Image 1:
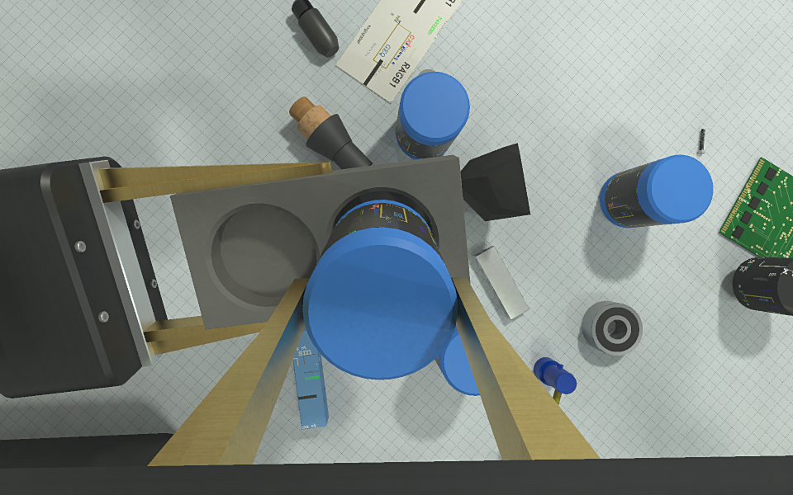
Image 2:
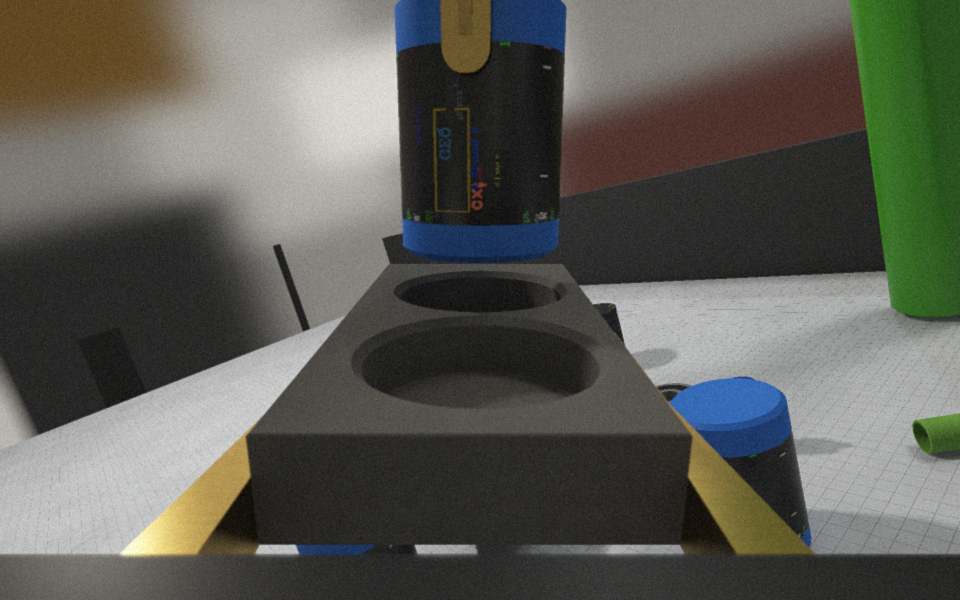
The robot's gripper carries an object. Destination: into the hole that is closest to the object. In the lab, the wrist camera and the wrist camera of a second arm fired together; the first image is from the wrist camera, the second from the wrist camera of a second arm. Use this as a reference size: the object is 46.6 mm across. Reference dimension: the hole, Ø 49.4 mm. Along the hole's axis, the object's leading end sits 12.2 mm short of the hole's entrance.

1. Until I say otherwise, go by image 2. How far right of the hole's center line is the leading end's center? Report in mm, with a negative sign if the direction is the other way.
0.0
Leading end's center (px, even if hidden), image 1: (382, 251)
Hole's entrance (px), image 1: (382, 244)
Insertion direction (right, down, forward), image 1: [-0.02, -0.27, 0.96]
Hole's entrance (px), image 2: (480, 288)
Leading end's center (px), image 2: (480, 249)
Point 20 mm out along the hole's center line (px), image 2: (480, 223)
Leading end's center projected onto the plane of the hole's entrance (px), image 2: (480, 288)
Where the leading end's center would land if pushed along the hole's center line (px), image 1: (382, 244)
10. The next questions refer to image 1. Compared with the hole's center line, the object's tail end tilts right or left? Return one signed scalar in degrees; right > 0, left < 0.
0.0
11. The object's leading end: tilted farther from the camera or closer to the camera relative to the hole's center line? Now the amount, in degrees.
0.0°
